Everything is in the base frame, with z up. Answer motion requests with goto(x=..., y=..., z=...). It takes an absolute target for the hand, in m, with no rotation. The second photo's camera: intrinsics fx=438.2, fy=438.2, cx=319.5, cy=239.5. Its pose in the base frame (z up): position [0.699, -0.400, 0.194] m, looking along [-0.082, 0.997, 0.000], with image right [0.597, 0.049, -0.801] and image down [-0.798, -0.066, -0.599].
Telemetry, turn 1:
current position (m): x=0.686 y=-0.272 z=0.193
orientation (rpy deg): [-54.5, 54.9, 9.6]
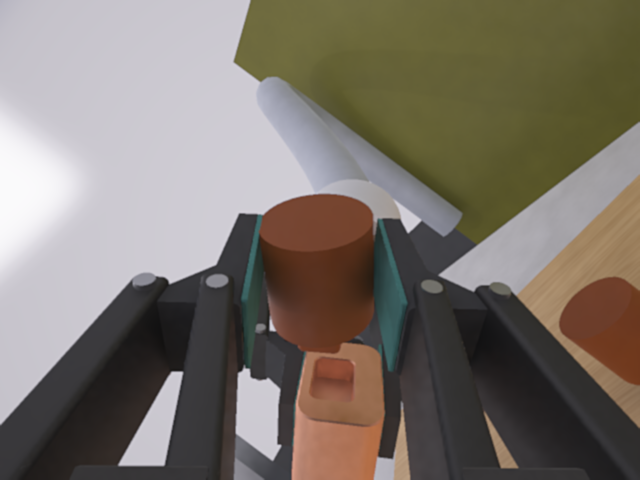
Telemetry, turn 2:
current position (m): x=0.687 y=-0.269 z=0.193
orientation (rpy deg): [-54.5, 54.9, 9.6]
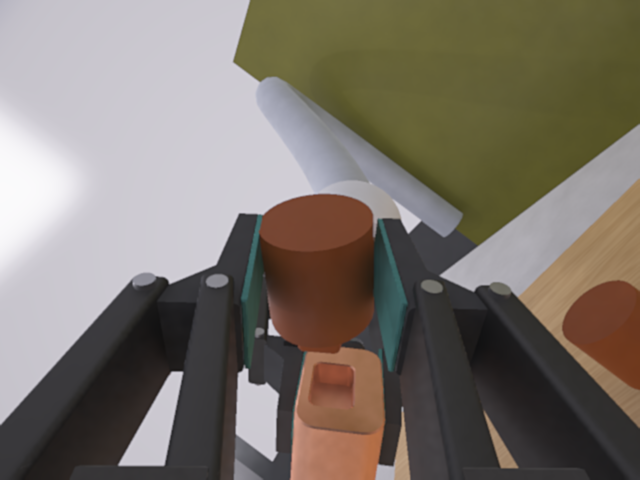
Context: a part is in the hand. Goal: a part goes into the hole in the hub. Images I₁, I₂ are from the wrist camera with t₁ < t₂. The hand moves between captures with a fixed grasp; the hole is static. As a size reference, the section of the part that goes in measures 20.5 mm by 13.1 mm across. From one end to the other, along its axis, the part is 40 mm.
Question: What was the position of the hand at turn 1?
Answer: x=0.686 y=-0.272 z=0.193

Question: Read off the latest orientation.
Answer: [-54.5, 54.9, 9.6]

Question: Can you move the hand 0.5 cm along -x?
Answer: goto(x=0.682, y=-0.269, z=0.193)
